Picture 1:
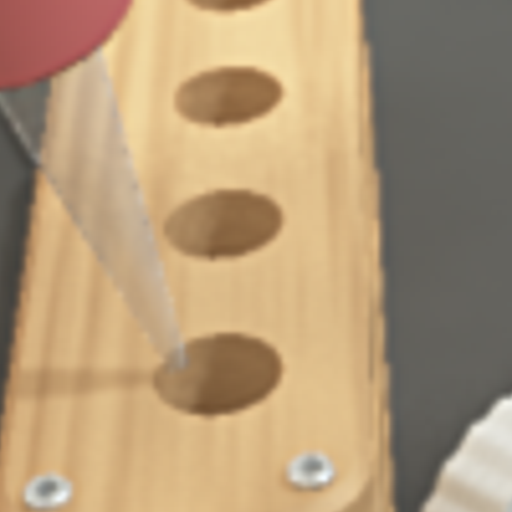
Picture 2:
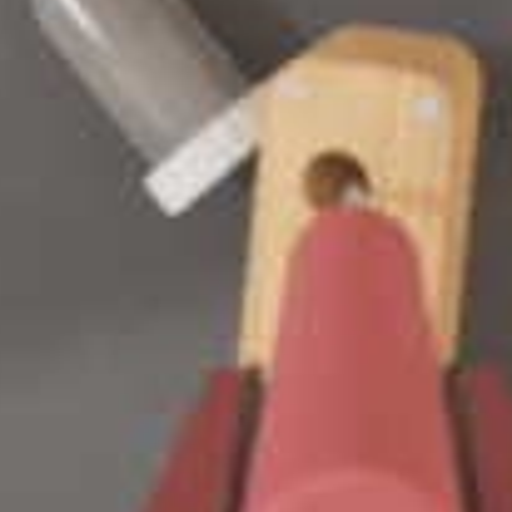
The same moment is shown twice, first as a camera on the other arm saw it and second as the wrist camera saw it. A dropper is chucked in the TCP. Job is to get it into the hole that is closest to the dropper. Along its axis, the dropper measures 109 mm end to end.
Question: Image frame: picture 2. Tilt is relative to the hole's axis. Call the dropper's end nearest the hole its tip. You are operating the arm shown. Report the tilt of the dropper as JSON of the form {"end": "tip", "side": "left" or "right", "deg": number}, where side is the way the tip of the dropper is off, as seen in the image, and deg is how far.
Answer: {"end": "tip", "side": "left", "deg": 11}
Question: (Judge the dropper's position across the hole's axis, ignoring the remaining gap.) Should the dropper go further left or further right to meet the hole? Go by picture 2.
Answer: left
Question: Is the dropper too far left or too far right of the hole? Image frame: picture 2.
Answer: right
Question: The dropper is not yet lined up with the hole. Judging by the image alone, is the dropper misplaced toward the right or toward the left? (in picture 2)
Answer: Toward the right
